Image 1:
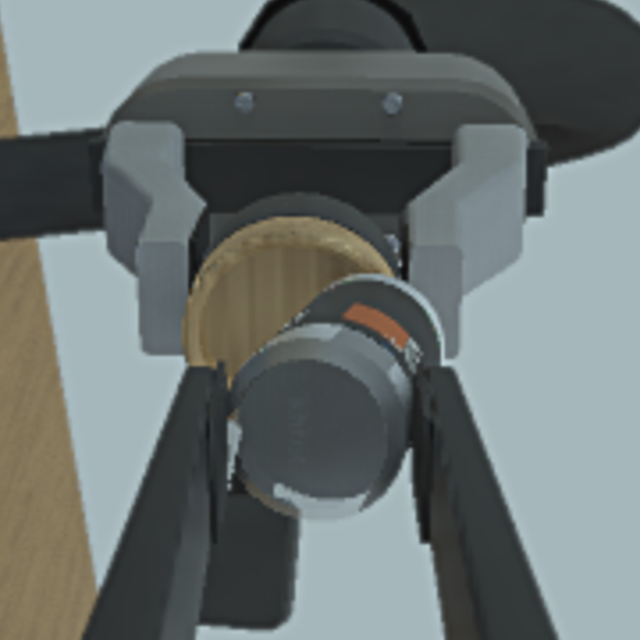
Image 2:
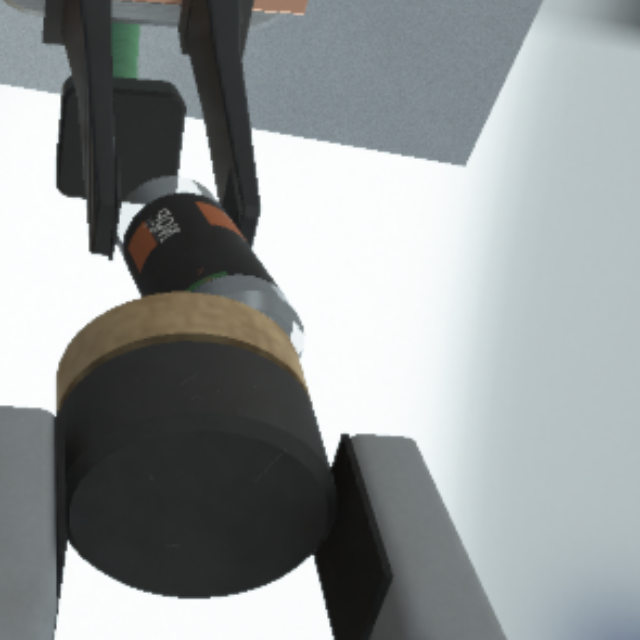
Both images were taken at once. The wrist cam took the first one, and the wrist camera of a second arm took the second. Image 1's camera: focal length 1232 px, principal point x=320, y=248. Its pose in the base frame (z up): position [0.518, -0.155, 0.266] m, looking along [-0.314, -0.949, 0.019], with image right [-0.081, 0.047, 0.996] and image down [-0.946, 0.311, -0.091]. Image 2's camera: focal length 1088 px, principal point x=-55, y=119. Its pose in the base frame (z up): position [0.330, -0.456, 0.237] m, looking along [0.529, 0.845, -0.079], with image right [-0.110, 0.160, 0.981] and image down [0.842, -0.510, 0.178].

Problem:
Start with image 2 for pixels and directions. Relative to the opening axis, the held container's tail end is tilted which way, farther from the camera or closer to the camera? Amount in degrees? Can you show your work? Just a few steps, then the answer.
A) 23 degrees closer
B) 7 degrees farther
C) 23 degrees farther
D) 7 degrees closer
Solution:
Leading end at x=244, y=355
30 mm back along its center line: x=188, y=261
If it were straight, that would be at x=218, y=239
The difference has a component of 15.1 px farther from the camera
At about 4.3 px/mm, that's 15.1 / 4.3 = 3.5 mm
Its tail end leans asin(3.5 / 30) = 7° that way, so its leading end points closer to the camera
=> B
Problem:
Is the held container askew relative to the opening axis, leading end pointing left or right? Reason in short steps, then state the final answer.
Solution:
Leading end at x=244, y=355
30 mm back along its center line: x=188, y=261
If it were straight, that would be at x=218, y=239
The difference has a component of 33.2 px left
At about 5.59 px/mm, that's 33.2 / 5.59 = 5.9 mm
Its tail end leans asin(5.9 / 30) = 11° that way, so its leading end points right
=> right
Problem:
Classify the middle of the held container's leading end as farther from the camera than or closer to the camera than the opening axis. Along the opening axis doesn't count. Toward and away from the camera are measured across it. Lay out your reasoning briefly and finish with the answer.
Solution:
Image 2: leading end at x=244, y=355, opening at x=176, y=383
Image 1: leading end at x=373, y=342, opening at x=293, y=340
Let g be the gap along the axis, d the offset away from image 2's camera, and s the offset to the right in image 2
s ≈ 10.7 mm
In image 2 it looks 3.3 mm out along the axis: 0.71 g - 0.7 d + 0.03 s = 3.3
In image 1 it looks -1.4 mm out along the axis: 0.39 g - 0.91 d + 0.13 s = -1.4
Solving: g = 12.5 mm, d = 8.4 mm
=> farther
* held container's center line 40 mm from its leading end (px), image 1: x=320, y=419
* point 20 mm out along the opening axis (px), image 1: x=284, y=394
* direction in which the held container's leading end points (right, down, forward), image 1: [0.19, -0.15, 0.97]
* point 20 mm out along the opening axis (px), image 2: x=164, y=293
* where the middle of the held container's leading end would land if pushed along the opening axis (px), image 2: x=257, y=414
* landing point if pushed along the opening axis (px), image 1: x=373, y=311
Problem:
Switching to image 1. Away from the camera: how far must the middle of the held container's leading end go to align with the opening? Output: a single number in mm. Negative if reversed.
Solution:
5.8
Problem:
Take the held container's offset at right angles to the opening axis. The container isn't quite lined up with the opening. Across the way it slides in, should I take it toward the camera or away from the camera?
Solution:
away
